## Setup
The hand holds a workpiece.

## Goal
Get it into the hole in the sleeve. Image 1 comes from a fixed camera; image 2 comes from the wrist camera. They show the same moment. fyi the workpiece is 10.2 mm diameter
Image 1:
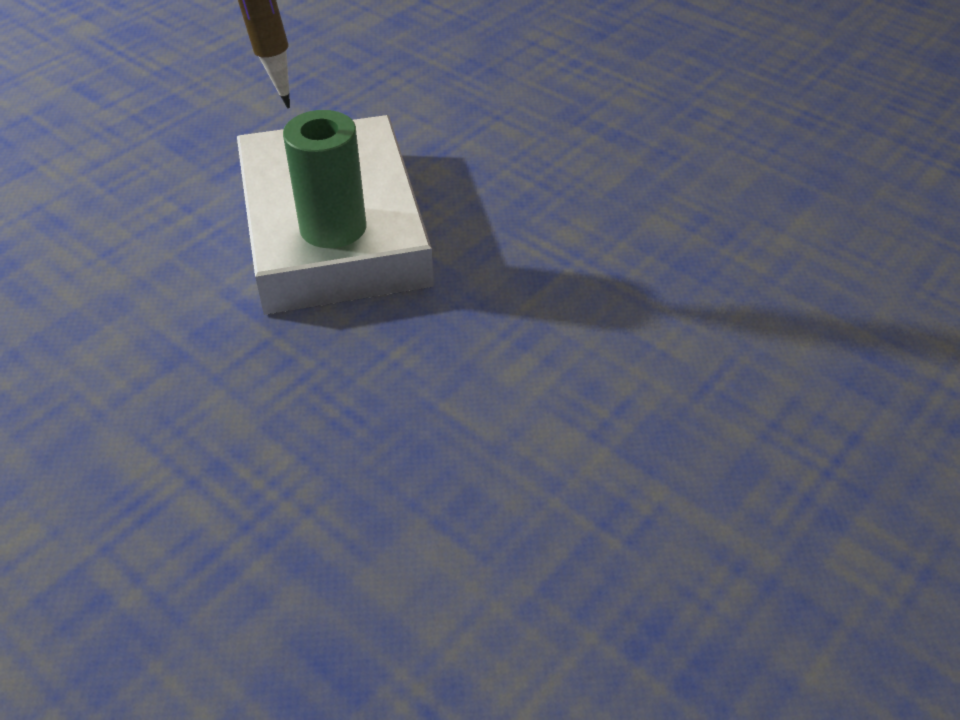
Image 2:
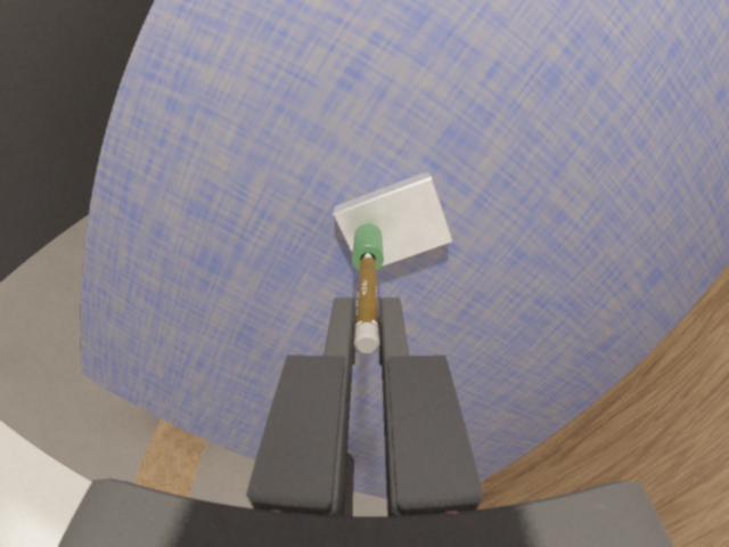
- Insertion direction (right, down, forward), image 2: [0.00, -0.52, 0.85]
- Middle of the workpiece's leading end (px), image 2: [368, 253]
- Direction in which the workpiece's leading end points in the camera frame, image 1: [0.12, 0.69, 0.71]
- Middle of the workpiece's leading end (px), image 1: [288, 107]
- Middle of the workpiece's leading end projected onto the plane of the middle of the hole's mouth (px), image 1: [291, 126]
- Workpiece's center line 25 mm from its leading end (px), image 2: [367, 267]
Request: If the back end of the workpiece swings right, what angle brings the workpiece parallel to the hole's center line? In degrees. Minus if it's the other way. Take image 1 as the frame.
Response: 6.3
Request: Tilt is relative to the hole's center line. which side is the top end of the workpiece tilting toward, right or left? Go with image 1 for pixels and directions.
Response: left
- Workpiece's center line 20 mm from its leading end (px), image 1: [270, 46]
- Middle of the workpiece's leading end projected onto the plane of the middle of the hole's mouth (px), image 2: [368, 248]
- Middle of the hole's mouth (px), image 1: [319, 129]
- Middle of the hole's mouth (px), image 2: [367, 259]
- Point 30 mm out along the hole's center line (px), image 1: [306, 39]
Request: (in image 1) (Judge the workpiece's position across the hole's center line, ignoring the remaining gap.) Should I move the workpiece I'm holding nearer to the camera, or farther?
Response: I should move it nearer.
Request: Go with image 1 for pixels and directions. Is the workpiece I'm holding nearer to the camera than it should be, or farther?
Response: It's farther than it should be.
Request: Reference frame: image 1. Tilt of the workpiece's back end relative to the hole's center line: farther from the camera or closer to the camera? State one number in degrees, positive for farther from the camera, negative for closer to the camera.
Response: 2.5
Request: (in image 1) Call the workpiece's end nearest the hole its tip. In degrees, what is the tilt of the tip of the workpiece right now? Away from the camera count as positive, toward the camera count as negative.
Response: -2.5°
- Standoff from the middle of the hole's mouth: 7 mm
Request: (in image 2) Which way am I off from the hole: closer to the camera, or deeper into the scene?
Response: Closer to the camera.
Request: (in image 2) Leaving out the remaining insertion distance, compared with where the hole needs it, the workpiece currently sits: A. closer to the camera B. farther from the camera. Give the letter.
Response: A
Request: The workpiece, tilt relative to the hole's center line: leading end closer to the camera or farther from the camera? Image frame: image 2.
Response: Farther
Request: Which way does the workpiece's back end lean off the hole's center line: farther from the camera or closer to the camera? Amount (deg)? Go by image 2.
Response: 6.8° closer
